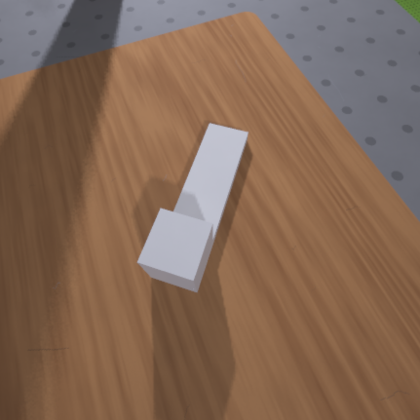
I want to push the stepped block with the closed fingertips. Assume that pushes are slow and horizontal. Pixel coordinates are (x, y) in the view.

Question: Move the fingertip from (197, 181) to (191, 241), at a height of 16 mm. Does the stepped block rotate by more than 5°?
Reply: No
